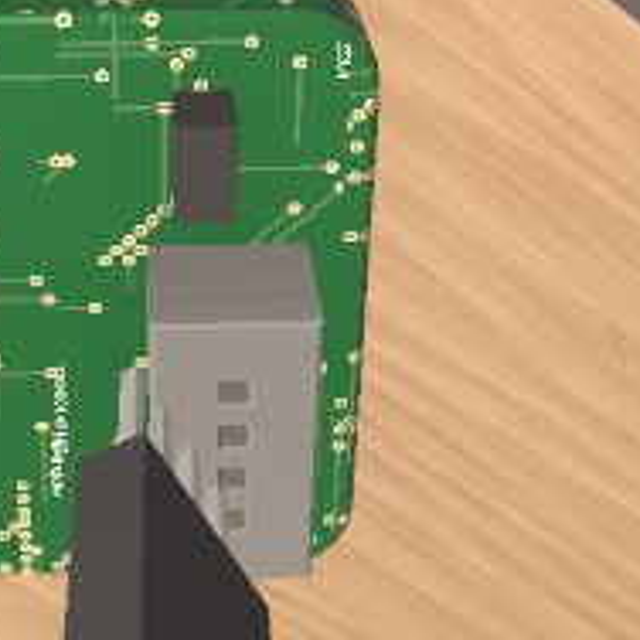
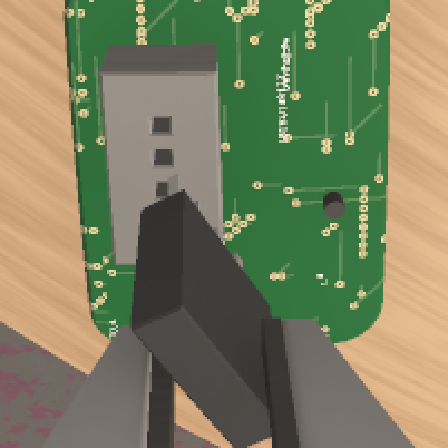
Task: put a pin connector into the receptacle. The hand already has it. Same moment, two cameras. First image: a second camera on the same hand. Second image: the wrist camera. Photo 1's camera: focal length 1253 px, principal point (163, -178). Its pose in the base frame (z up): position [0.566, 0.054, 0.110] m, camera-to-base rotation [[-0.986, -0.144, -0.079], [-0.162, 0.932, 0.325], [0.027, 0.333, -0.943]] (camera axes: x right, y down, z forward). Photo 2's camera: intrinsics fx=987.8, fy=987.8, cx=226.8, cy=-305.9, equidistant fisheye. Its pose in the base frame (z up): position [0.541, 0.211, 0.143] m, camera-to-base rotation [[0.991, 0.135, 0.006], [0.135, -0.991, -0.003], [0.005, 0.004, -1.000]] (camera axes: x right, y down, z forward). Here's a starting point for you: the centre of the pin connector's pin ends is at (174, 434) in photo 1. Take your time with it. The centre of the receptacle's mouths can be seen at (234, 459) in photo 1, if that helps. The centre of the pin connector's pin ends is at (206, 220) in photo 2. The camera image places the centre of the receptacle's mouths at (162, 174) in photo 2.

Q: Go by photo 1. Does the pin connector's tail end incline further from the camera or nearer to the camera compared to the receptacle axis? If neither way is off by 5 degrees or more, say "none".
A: none

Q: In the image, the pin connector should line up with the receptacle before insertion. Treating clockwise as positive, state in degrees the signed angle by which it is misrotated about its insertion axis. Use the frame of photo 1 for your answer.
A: -29°

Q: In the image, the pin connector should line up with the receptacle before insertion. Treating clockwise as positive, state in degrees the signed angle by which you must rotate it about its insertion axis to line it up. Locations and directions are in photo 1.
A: +29°

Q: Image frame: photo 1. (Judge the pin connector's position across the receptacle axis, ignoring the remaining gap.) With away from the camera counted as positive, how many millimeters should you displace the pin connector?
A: 6.3 mm

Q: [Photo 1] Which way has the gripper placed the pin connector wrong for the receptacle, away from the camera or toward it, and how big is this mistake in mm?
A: Toward the camera, 6.3 mm.

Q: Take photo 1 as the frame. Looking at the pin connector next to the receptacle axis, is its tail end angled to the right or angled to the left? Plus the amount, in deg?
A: 2 degrees left

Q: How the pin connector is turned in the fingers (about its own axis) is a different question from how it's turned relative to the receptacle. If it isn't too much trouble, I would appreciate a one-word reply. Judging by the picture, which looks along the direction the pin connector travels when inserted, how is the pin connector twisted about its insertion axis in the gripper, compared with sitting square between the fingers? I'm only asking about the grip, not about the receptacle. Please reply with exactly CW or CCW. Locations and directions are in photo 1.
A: CCW

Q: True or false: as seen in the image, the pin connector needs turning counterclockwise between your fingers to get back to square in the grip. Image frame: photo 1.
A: False
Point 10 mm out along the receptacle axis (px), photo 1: (243, 554)
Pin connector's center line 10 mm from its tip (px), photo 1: (175, 531)
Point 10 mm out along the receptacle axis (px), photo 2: (158, 210)
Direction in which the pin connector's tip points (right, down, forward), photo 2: [-0.03, 0.00, 1.00]
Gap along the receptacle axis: 2.7 mm
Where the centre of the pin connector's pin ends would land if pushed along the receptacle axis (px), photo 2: (206, 210)
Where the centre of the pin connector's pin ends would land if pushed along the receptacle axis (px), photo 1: (173, 410)
